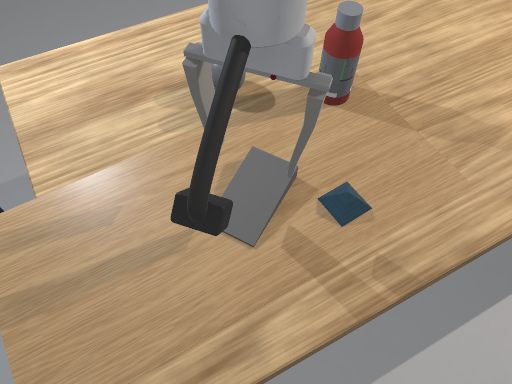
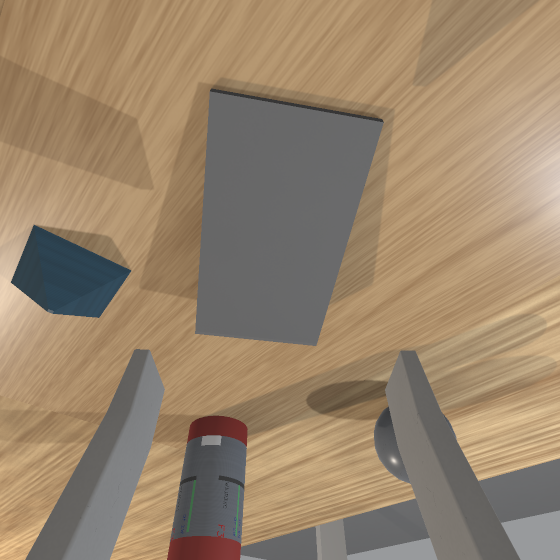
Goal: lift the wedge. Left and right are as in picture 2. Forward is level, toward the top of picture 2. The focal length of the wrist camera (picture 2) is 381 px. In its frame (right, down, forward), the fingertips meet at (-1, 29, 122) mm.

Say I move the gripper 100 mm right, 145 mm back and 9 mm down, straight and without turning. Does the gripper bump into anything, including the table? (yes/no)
no

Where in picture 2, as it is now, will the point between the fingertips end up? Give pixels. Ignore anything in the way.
(443, 491)

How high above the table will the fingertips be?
59 mm

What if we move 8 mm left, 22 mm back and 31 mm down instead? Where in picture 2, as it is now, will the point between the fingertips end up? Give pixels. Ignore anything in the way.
(257, 335)

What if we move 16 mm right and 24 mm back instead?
(318, 408)
